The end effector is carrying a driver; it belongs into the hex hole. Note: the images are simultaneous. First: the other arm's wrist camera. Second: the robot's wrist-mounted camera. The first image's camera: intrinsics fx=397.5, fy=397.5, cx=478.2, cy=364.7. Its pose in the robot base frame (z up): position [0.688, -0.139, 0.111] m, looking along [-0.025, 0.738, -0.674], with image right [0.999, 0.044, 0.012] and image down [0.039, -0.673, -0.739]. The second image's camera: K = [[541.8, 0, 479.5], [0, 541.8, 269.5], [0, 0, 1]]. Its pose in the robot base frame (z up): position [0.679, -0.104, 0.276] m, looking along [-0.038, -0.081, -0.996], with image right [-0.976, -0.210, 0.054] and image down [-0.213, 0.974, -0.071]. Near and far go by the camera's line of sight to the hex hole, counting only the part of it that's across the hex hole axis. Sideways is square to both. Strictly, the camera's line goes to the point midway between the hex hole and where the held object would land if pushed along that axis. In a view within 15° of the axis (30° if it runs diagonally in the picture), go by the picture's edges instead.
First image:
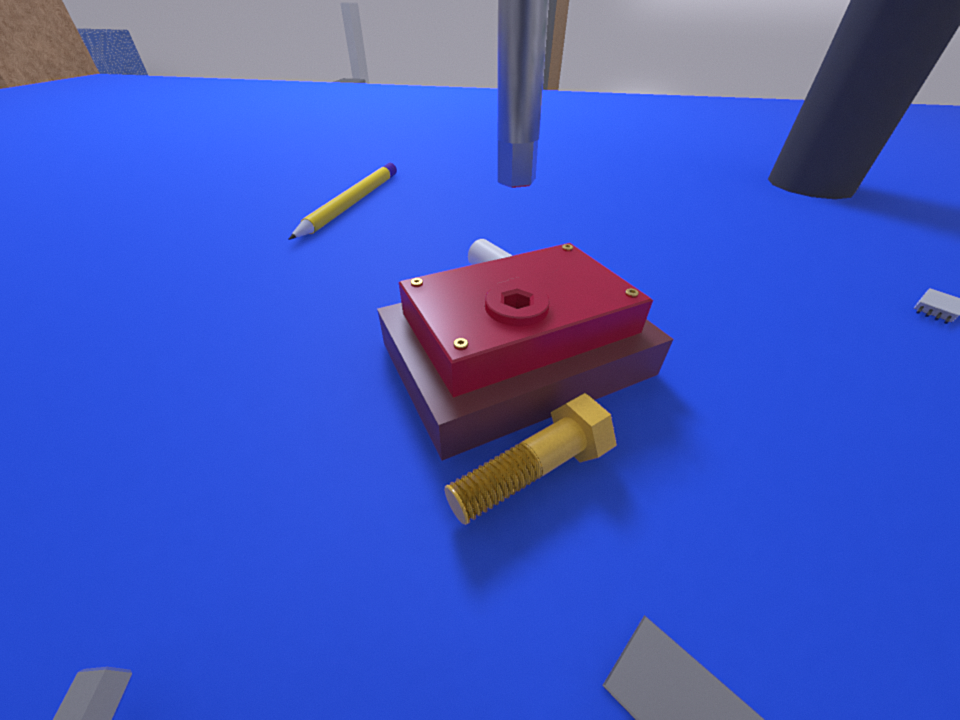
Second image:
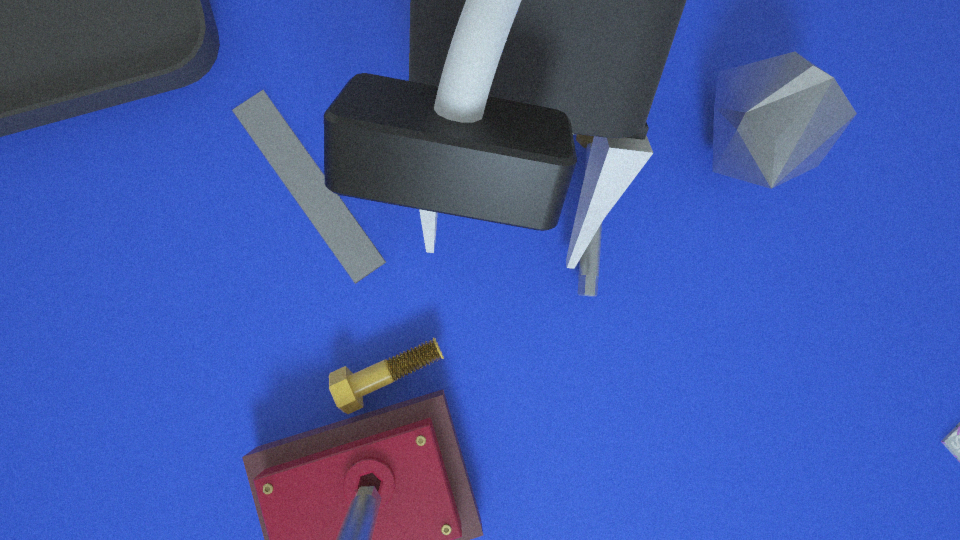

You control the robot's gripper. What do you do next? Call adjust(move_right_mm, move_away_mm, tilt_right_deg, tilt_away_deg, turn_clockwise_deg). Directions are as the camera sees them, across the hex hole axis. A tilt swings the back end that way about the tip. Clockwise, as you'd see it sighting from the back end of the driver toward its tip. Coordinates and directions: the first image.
adjust(3.0, 9.4, 2, 0, -15)
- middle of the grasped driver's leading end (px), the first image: [516, 182]
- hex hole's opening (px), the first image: [517, 298]
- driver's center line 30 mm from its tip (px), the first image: [522, 27]
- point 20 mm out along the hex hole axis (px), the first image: [522, 242]
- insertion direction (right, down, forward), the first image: [-0.01, 0.74, 0.67]
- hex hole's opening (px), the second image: [368, 485]
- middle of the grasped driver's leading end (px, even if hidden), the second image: [367, 498]
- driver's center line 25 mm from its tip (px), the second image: [358, 527]
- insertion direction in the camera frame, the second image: [-0.05, 0.07, 1.00]
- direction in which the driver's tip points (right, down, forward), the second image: [-0.09, 0.06, 0.99]
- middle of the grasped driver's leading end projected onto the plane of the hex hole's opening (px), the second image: [381, 465]
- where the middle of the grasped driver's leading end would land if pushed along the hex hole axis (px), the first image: [507, 313]
